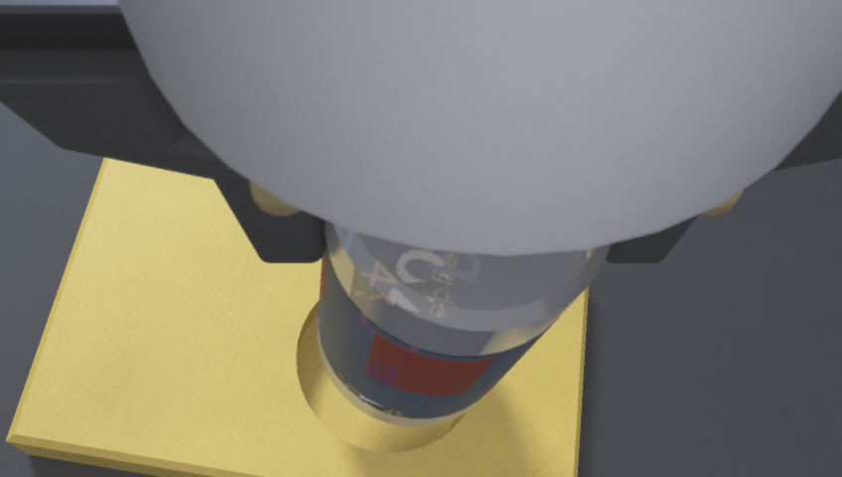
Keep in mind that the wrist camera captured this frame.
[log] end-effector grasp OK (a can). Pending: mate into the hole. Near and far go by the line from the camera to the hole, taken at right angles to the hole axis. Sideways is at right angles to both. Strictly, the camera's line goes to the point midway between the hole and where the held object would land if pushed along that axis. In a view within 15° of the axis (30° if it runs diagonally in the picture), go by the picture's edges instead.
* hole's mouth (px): (389, 357)
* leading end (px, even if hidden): (411, 333)
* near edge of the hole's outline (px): (340, 438)
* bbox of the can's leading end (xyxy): [327, 256, 493, 417]
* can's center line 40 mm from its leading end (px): (442, 262)
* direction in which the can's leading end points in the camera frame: [-0.14, 0.39, 0.91]
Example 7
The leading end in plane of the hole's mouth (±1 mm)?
no
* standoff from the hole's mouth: 20.7 mm
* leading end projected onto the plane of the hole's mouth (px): (396, 359)
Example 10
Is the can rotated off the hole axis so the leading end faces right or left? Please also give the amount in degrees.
right, 3 degrees
